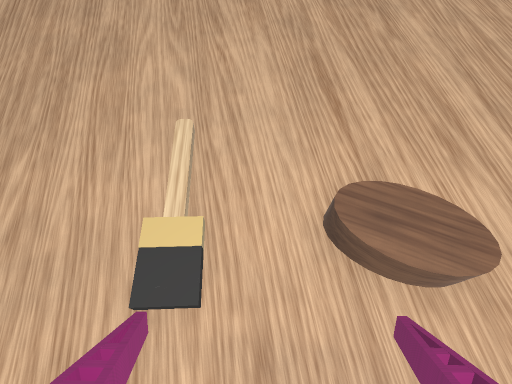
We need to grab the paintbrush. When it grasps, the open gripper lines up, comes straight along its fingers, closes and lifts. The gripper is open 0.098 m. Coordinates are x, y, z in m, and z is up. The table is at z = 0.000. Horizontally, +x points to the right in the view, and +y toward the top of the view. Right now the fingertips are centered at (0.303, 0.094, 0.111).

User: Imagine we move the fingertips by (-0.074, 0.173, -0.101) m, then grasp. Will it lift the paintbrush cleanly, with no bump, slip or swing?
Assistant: Yes
